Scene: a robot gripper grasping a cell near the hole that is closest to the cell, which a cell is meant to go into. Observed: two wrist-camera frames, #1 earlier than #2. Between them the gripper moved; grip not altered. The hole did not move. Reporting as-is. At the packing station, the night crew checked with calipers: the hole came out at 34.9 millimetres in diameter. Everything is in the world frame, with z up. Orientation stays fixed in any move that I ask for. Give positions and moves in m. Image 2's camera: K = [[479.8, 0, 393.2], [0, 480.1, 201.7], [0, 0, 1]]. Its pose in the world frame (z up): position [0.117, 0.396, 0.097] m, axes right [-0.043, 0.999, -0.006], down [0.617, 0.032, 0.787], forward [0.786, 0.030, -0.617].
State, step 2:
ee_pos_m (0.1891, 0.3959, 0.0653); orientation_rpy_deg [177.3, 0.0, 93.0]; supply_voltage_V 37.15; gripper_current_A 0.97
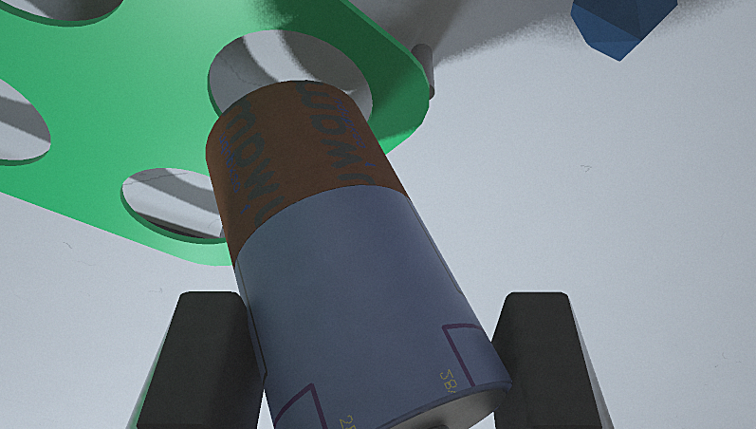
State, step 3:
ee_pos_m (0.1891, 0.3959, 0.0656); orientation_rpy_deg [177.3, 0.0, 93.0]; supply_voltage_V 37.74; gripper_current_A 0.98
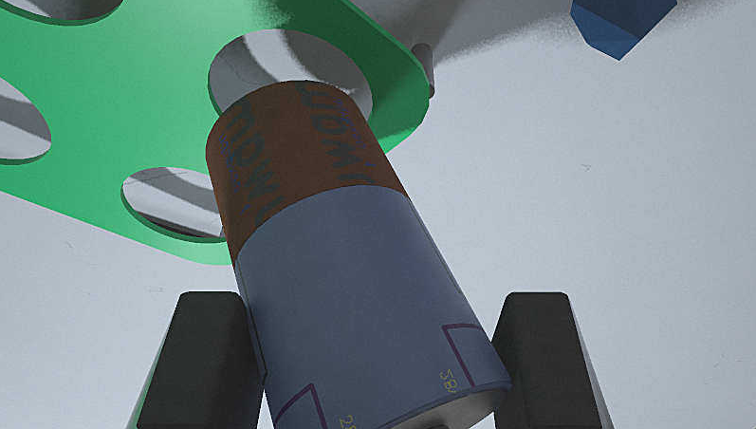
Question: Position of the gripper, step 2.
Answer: (0.1891, 0.3959, 0.0653)

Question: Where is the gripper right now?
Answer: (0.1891, 0.3959, 0.0656)
